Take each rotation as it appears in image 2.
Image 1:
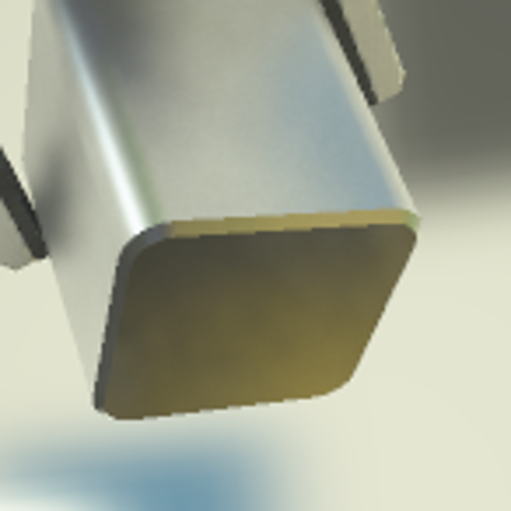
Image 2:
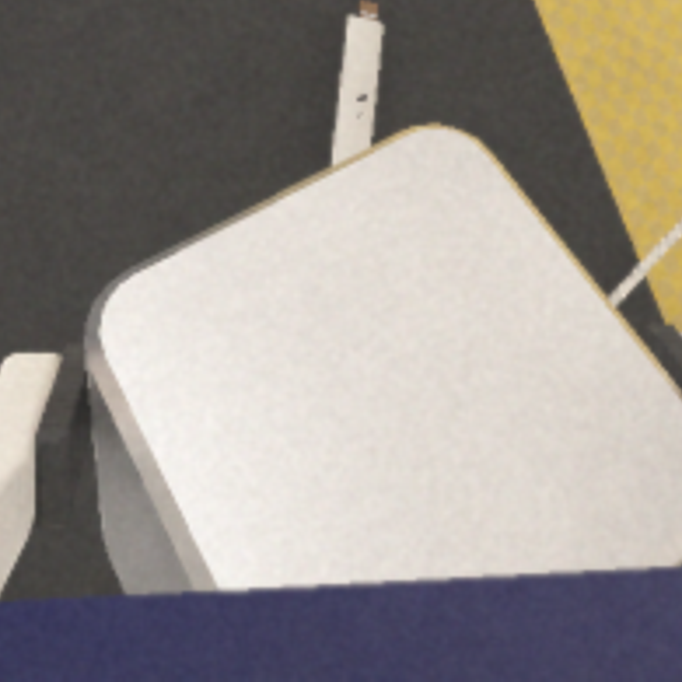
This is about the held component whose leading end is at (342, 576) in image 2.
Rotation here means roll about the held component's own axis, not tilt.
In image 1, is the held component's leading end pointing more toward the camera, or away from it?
toward
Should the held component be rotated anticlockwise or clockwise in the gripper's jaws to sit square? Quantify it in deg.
29° clockwise
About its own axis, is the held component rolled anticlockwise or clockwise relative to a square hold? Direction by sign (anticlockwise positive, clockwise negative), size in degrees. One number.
29
